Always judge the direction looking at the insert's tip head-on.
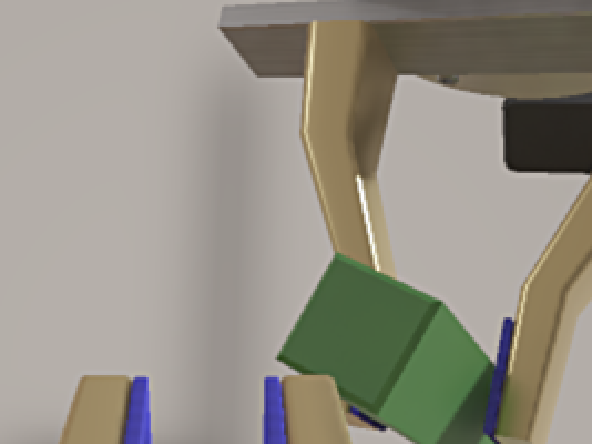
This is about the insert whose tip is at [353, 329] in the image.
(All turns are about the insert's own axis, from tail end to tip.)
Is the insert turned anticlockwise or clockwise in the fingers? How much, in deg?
clockwise, 20°

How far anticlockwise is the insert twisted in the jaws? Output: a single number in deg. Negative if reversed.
-20
